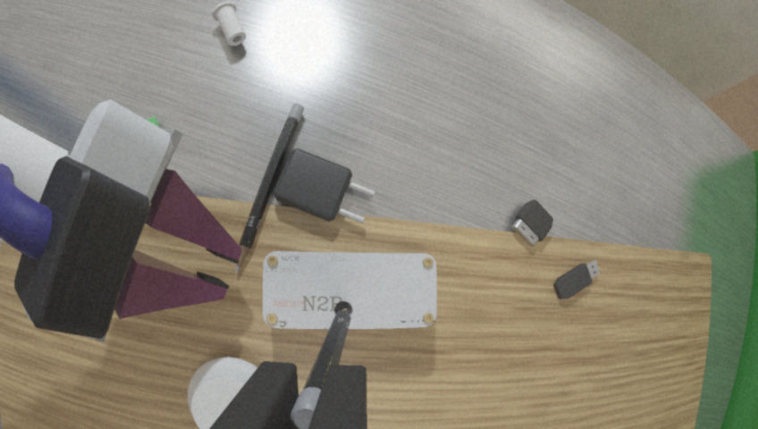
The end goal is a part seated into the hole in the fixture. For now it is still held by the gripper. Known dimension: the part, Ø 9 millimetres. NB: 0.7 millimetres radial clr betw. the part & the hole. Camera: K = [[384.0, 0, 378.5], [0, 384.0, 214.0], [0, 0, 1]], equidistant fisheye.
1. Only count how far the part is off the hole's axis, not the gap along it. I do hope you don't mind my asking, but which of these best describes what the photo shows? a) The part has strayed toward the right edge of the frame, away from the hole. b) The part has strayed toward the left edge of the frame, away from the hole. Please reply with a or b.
a
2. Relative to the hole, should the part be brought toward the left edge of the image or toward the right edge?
It should be brought toward the left edge.
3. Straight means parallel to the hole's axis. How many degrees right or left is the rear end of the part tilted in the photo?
9° left.
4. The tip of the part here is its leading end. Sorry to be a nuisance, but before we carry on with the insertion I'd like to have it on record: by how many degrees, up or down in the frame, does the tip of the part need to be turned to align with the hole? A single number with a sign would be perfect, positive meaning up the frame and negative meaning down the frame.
-9°
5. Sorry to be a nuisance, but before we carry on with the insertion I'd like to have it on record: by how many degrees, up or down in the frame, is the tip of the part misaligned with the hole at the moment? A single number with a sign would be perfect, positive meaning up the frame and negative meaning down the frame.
+9°
